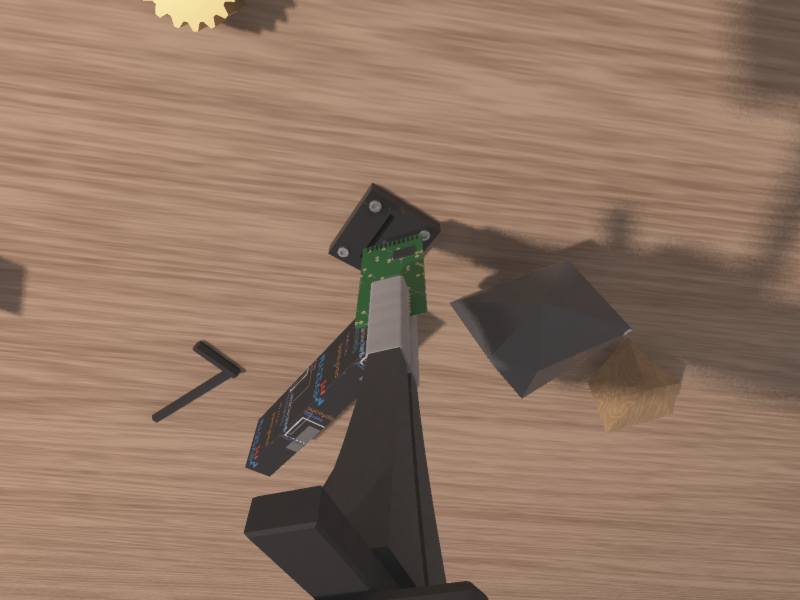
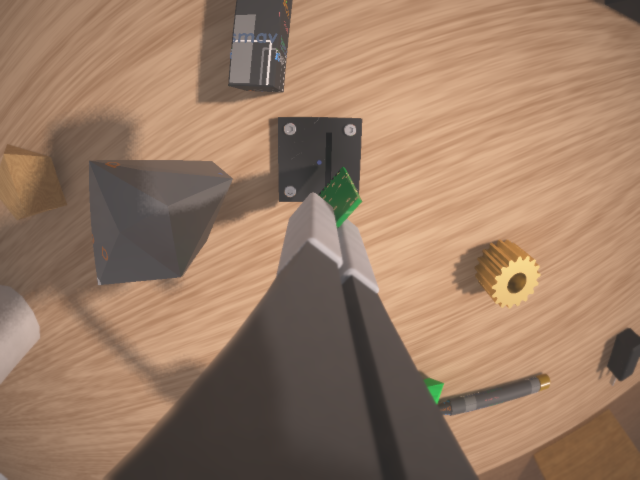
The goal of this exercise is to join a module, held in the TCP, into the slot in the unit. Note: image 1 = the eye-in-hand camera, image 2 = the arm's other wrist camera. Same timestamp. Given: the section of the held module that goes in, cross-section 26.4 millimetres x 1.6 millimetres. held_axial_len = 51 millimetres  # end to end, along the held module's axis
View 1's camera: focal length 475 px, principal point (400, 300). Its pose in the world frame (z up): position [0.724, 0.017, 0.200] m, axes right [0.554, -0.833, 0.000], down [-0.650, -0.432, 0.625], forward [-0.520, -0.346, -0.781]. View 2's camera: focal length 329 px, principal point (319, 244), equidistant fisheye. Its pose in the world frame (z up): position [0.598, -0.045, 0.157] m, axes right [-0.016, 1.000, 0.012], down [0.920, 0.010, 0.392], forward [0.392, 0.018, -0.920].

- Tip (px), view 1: (392, 242)
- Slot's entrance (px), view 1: (377, 237)
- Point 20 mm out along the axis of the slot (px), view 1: (375, 261)
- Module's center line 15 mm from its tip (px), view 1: (392, 261)
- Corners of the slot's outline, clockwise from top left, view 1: (390, 214), (395, 217), (364, 259), (359, 256)
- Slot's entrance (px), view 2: (328, 162)
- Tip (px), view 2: (323, 191)
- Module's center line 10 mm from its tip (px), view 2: (324, 197)
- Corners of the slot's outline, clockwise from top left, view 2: (326, 132), (332, 132), (330, 191), (324, 191)
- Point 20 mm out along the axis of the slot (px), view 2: (330, 170)
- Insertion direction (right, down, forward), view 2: [-0.01, -0.39, 0.92]
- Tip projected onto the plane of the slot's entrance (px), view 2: (322, 183)
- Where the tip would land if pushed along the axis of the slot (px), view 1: (392, 224)
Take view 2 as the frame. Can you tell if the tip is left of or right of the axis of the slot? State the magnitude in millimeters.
2.7 mm left
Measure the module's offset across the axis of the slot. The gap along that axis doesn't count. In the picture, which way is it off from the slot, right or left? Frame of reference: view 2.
left
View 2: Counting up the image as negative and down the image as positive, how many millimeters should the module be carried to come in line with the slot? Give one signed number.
-9.8 mm
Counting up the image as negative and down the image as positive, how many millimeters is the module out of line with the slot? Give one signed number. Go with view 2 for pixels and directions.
+9.8 mm
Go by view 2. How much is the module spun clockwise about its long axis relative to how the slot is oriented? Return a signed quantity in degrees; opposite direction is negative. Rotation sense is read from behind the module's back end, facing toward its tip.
39
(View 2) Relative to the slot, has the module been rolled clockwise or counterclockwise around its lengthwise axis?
Clockwise
